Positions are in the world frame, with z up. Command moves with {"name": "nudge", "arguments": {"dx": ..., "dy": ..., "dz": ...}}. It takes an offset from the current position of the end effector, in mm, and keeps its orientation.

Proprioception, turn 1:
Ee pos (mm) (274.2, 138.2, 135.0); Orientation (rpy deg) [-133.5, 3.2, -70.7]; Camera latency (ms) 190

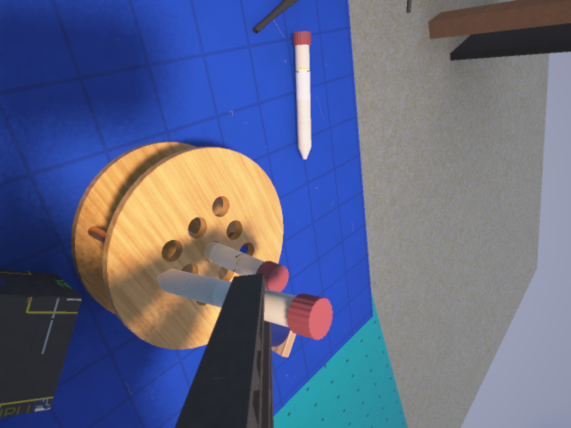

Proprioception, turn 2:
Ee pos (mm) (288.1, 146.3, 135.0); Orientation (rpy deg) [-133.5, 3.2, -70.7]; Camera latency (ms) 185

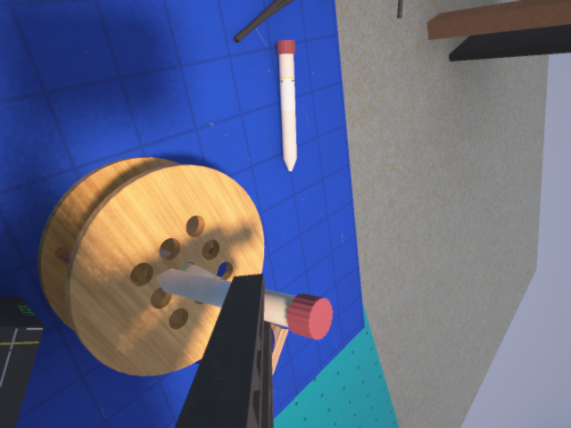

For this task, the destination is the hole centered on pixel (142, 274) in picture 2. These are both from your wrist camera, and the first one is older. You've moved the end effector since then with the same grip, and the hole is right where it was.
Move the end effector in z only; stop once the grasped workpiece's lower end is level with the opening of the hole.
{"name": "nudge", "arguments": {"dx": 0.0, "dy": 0.0, "dz": -7.4}}

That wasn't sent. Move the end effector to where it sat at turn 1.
{"name": "nudge", "arguments": {"dx": -13.9, "dy": -8.1, "dz": 0.0}}
